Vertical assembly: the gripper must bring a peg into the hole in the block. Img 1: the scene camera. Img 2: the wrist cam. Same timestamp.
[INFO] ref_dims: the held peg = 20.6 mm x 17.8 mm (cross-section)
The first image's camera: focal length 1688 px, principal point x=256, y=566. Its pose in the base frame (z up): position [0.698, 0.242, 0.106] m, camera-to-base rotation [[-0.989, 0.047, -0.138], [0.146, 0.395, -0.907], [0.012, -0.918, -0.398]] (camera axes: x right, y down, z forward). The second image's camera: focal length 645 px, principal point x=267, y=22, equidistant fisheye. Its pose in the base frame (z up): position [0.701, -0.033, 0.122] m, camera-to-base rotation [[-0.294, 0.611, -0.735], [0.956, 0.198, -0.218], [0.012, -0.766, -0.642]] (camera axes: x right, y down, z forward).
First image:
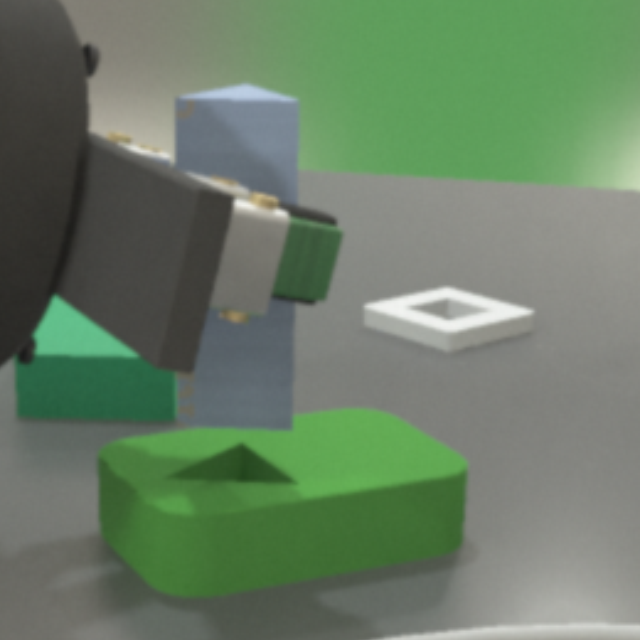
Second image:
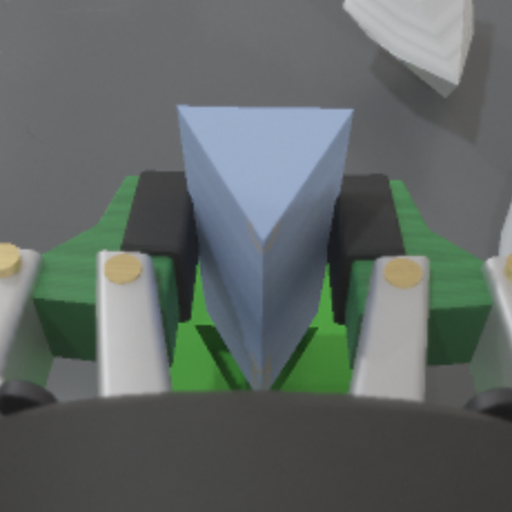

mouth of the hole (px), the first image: x=234, y=467
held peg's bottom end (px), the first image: x=237, y=418
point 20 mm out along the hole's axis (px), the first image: x=235, y=362
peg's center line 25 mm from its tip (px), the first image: x=238, y=281
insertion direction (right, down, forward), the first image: [-0.01, 0.92, 0.40]
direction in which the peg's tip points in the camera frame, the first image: [-0.01, 0.92, 0.40]
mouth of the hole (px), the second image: x=255, y=359
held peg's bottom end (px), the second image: x=261, y=341
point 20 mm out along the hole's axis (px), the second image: x=255, y=319
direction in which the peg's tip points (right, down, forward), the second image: [-0.01, 0.77, 0.64]
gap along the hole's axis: 9.9 mm
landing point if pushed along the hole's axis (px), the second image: x=261, y=359
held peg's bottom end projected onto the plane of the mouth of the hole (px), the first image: x=237, y=469

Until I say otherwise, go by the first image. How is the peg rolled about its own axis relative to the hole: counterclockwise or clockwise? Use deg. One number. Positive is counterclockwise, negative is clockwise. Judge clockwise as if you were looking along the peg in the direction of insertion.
0

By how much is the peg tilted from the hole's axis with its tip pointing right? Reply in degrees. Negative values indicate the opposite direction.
0
